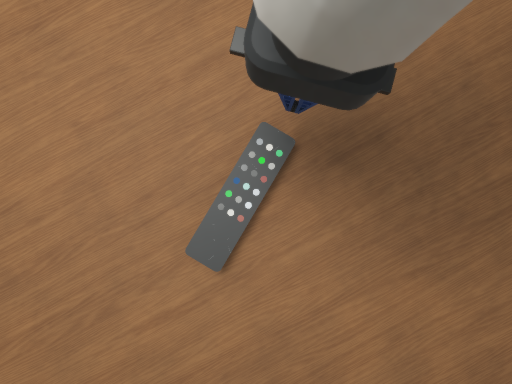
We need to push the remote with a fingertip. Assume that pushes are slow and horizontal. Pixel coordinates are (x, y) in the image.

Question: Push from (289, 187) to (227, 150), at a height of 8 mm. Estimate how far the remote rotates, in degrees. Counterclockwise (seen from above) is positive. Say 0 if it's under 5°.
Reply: 41
